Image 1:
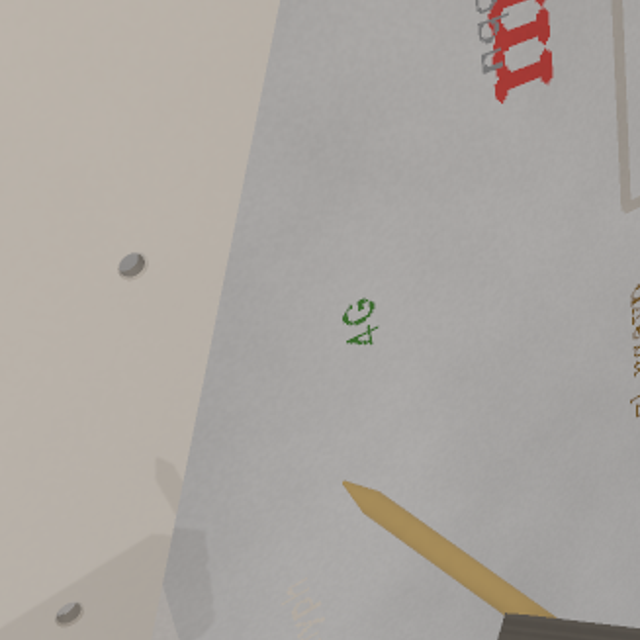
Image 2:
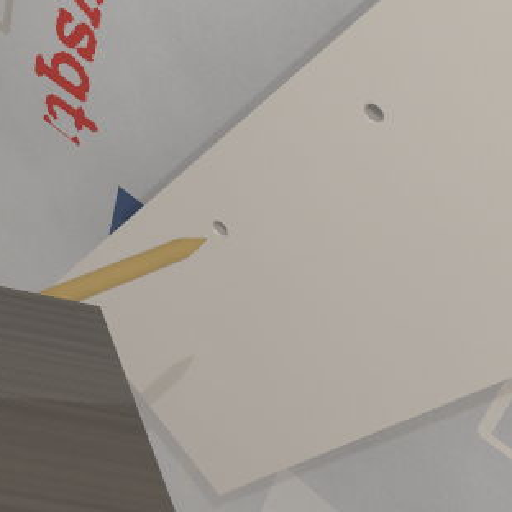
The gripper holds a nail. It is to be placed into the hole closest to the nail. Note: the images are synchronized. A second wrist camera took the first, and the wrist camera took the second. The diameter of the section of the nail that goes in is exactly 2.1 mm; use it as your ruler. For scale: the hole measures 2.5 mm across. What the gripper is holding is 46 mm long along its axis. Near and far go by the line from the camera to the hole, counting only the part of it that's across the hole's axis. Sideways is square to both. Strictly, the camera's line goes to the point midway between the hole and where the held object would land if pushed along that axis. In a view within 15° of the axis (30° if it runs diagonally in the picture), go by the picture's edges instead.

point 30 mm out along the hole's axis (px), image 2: (233, 250)
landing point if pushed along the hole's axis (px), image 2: (374, 80)
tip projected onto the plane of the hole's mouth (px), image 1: (157, 301)
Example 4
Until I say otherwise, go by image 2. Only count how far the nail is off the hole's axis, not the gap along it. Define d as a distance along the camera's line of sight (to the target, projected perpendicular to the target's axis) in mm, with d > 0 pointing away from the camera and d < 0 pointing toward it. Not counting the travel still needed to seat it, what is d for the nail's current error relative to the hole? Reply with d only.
-4.1
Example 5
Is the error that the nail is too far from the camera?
No
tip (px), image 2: (205, 239)
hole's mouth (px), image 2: (373, 113)
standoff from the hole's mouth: 34.8 mm
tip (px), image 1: (343, 482)
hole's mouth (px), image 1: (133, 266)
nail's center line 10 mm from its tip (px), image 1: (434, 547)
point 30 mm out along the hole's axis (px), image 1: (290, 416)
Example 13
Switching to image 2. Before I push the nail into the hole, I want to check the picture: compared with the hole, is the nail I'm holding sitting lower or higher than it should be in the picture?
higher
